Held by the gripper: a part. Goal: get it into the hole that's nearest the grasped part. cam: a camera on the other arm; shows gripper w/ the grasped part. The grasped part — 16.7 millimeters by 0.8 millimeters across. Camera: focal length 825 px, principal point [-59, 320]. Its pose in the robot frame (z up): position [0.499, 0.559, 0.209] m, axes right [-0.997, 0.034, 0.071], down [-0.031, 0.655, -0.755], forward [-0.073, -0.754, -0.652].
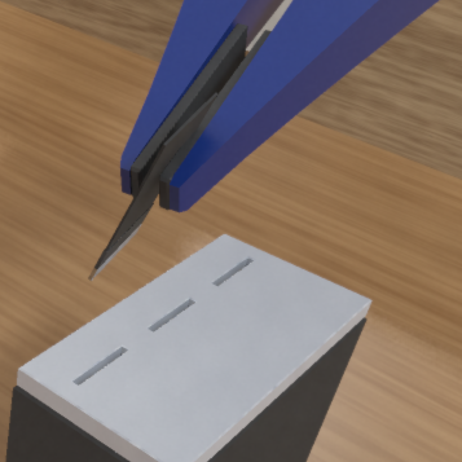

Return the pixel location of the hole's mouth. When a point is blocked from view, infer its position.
[101, 364]

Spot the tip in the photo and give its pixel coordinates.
[112, 255]

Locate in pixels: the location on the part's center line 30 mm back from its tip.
[169, 156]

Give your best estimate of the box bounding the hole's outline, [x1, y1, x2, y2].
[72, 345, 128, 384]

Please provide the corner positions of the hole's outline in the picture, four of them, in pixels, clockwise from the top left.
[72, 380], [122, 345], [128, 349], [78, 384]

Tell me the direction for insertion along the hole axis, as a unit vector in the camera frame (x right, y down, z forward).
[-0.02, 0.79, 0.61]

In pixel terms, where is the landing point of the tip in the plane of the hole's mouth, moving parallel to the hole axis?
[94, 358]

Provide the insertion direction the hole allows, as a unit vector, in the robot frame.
[-0.05, 0.05, -1.00]

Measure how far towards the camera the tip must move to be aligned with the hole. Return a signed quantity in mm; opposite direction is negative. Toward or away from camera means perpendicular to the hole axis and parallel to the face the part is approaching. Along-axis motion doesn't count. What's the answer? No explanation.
1.5

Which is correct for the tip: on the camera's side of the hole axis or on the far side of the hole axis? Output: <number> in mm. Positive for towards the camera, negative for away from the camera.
-1.5

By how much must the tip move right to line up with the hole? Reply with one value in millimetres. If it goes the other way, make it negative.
1.7

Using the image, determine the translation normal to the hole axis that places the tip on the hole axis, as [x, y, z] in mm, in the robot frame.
[-1.1, 1.9, 0.2]

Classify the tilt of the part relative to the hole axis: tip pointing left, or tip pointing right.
Left

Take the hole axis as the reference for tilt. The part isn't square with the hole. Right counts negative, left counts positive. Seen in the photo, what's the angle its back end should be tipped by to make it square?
13°

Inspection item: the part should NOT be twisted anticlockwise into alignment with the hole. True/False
True

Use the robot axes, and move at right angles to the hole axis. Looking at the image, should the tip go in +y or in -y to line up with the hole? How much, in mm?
+y, 1.9 mm

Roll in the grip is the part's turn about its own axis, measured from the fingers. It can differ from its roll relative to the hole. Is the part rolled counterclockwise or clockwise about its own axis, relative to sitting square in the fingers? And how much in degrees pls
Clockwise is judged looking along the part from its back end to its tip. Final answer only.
Clockwise, 2°

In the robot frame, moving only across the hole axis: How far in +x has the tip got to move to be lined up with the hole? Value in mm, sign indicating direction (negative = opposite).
-1.1

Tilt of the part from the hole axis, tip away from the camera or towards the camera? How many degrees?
Away, 20°

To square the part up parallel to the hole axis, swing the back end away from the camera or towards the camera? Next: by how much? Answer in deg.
Away, 20°
